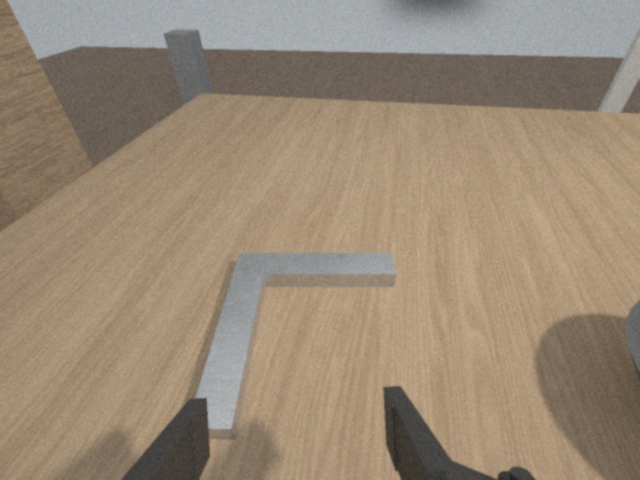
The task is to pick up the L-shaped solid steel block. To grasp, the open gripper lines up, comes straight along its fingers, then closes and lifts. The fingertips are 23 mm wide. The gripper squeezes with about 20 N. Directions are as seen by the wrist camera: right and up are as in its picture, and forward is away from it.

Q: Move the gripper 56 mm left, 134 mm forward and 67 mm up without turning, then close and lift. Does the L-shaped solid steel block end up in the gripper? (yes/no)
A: no

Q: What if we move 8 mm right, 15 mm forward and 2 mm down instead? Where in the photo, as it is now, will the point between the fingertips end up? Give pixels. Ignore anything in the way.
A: [316, 407]

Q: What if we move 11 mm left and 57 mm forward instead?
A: [284, 367]

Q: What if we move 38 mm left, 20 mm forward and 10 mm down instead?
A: [216, 420]

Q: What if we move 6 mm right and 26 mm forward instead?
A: [313, 391]
